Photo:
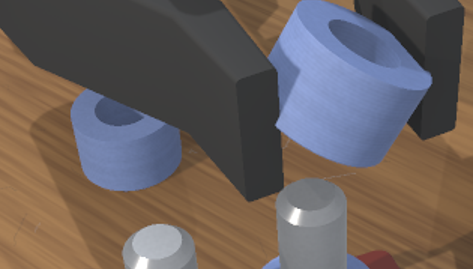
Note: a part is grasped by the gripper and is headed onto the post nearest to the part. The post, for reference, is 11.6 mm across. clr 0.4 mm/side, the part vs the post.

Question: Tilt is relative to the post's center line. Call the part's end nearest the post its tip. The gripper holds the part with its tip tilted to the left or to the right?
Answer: The tip is tilted to the left.

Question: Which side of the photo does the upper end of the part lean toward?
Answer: The right.

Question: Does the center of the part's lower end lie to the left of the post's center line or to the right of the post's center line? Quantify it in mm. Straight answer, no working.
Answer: 2 mm right

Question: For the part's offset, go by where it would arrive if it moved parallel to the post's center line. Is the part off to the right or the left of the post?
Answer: It's off to the right.

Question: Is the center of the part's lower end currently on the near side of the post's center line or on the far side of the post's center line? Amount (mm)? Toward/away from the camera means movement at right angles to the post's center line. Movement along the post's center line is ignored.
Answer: 1 mm to the far side

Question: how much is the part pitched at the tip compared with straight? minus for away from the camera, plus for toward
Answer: +13.4°

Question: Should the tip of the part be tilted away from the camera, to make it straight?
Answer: Yes
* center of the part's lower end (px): [317, 121]
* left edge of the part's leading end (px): [251, 89]
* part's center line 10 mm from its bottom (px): [350, 68]
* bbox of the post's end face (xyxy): [286, 177, 335, 210]
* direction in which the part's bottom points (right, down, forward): [-0.45, 0.73, 0.51]
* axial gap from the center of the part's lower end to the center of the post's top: 15 mm
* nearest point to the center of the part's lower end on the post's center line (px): [308, 124]
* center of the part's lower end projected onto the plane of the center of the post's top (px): [319, 191]
